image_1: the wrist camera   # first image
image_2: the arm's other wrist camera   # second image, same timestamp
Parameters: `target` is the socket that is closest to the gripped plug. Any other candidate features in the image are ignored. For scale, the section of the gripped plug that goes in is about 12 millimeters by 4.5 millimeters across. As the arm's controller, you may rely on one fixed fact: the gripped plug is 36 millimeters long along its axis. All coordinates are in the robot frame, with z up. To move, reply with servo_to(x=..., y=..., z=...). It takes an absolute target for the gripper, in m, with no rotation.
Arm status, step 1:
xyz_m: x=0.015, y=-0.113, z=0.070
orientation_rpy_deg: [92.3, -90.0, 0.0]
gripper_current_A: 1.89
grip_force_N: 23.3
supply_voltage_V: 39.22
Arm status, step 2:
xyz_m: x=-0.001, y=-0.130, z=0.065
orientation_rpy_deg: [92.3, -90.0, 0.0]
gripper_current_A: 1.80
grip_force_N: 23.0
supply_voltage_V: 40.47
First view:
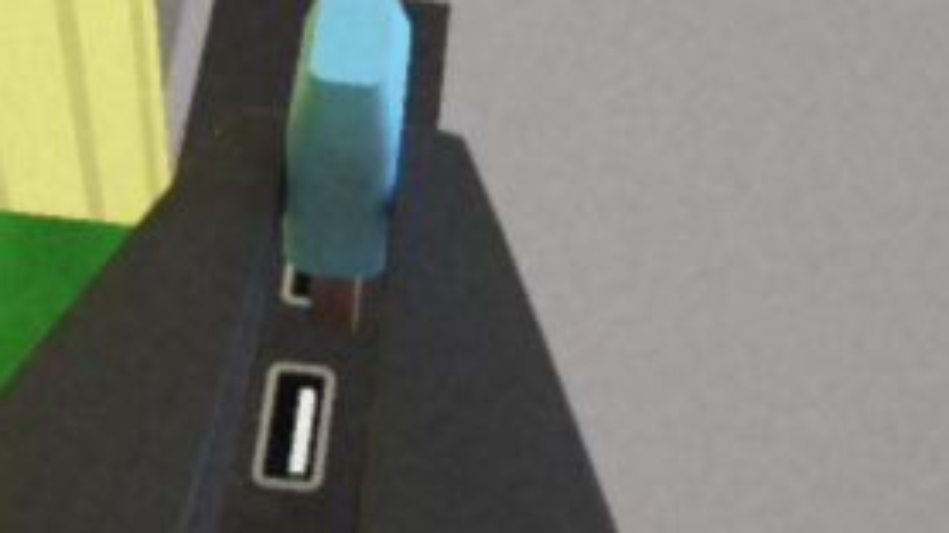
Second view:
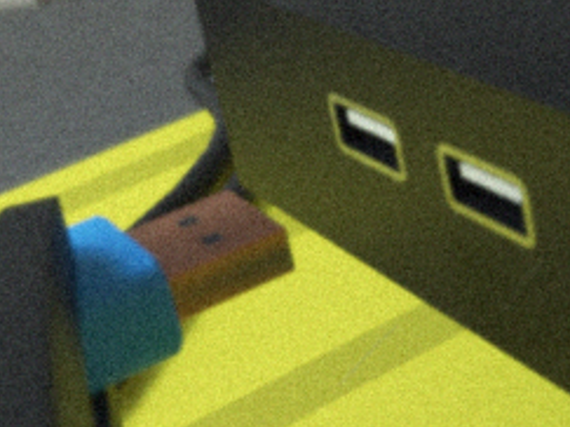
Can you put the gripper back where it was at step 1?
servo_to(x=0.015, y=-0.113, z=0.070)
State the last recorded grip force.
23.0 N
